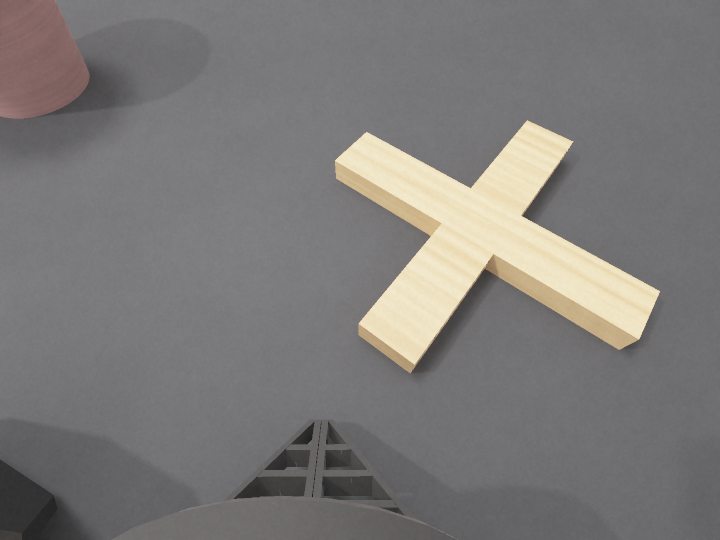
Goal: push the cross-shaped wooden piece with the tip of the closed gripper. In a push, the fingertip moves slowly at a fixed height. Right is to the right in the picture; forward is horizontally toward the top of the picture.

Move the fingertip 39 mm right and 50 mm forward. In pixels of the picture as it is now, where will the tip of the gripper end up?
(438, 278)

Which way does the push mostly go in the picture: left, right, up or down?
up

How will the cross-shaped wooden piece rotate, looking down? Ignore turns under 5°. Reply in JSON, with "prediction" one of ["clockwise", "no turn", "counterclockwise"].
{"prediction": "no turn"}

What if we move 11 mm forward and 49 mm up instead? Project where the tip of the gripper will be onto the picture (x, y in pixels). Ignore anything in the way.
(305, 336)

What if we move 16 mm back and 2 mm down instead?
(319, 488)
